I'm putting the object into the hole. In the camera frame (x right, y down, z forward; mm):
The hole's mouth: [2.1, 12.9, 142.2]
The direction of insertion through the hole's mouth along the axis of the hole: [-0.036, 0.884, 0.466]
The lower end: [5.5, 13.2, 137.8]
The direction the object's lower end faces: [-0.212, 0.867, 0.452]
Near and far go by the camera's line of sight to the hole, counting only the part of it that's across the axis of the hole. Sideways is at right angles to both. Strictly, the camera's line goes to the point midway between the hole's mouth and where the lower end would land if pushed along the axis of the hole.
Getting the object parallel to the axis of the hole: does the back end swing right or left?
Left
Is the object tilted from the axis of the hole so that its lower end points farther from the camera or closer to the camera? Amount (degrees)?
Closer, 1°
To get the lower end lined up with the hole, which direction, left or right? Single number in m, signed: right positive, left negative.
-0.0036
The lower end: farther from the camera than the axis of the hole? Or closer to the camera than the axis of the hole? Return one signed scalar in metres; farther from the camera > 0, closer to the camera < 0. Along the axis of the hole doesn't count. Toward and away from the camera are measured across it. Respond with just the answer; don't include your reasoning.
-0.0038
